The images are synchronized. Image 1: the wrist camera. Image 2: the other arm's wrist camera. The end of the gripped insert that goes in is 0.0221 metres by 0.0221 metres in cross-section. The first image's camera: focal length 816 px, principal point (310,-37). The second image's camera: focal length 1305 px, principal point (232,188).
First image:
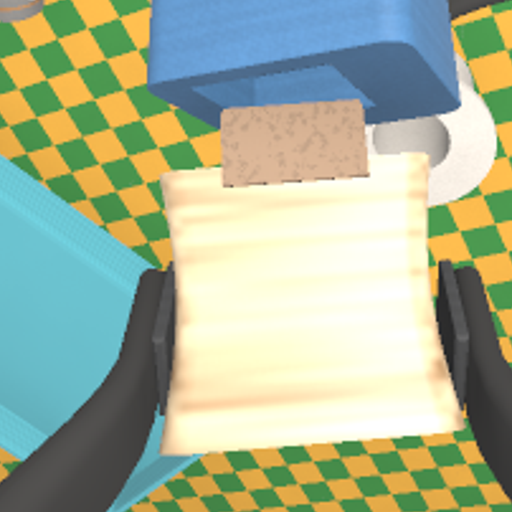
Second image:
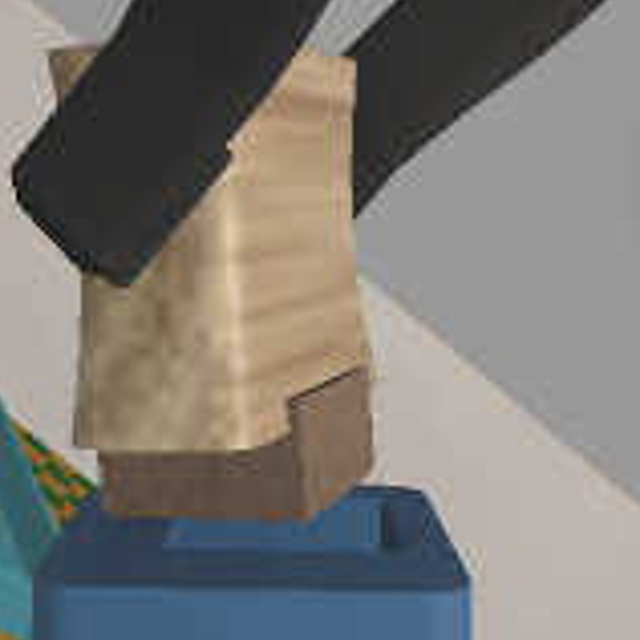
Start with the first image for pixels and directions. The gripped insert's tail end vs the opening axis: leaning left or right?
Right
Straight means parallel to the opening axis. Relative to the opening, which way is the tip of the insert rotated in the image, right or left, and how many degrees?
Left, 2 degrees
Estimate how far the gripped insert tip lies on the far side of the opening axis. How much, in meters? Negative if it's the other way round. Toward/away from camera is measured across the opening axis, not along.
+0.004
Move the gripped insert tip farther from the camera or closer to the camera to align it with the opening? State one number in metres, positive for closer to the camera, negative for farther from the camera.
+0.004
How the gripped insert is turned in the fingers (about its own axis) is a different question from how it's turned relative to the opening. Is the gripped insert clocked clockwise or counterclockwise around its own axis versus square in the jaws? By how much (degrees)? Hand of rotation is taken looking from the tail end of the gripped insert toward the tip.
0 deg
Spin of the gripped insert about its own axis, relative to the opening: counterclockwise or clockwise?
Clockwise
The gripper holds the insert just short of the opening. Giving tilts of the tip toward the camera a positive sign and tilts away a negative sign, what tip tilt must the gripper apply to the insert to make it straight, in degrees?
-4°
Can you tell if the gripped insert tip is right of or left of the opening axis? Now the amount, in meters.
0.001 m right
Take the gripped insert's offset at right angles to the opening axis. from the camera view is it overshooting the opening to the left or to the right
to the right
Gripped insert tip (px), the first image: (292,119)
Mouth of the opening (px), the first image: (287,97)
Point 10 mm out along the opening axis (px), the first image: (289,158)
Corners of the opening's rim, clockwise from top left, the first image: (194,88), (327,65), (373,105), (254,124)
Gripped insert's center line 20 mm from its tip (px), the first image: (300,244)
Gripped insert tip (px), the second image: (244,494)
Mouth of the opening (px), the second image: (282,520)
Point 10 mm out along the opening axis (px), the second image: (283,424)
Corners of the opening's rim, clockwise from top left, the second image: (183,496), (381,498), (400,550), (167,547)
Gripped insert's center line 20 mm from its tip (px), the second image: (231,304)
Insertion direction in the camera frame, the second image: [-0.01, 1.00, -0.02]
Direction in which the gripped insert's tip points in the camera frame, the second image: [0.06, 1.00, -0.01]
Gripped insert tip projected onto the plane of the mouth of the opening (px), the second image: (244,518)
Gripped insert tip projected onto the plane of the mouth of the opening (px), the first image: (291,105)
